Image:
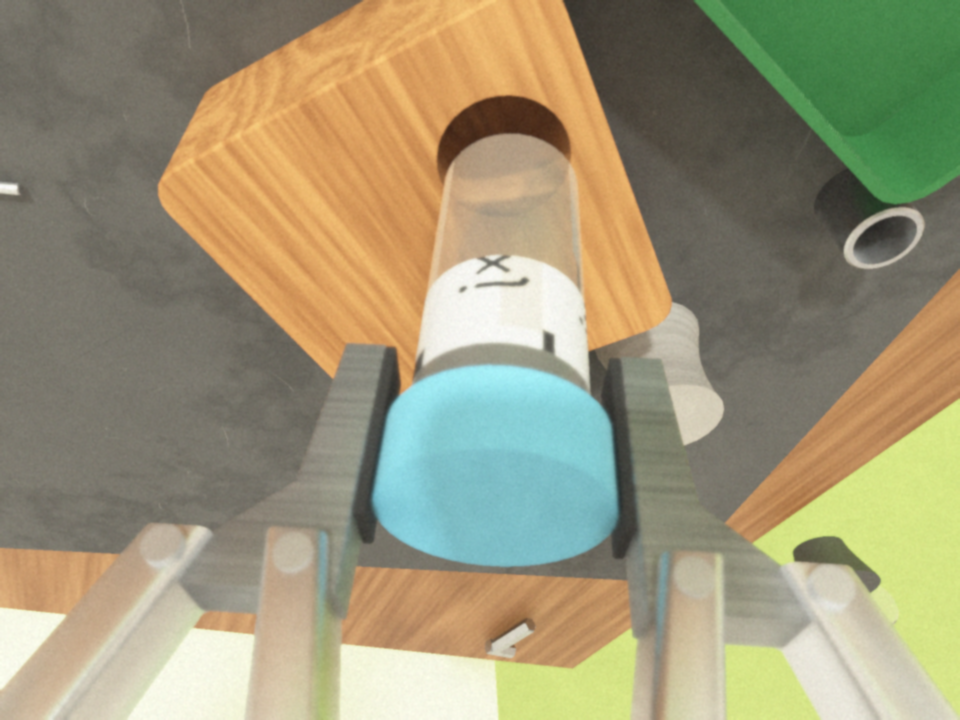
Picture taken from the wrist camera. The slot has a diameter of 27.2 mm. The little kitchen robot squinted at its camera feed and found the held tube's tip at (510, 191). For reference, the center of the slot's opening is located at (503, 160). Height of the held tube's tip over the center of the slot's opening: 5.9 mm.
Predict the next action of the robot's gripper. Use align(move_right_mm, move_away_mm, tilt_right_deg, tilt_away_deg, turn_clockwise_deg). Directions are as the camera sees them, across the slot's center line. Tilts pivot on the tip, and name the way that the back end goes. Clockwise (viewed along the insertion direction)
align(-0.5, -3.5, 7, -2, 0)
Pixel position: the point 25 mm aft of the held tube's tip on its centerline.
(506, 276)
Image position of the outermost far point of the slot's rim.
(511, 216)
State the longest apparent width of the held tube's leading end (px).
119
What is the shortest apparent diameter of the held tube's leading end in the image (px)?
100
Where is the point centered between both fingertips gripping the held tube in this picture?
(501, 370)
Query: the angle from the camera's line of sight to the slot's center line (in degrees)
30.5
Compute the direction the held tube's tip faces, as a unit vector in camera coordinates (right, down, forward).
[0.06, -0.76, 0.65]
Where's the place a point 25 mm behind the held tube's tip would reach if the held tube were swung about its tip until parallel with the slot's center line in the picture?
(522, 271)
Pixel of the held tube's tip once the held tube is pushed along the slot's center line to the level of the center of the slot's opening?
(508, 175)
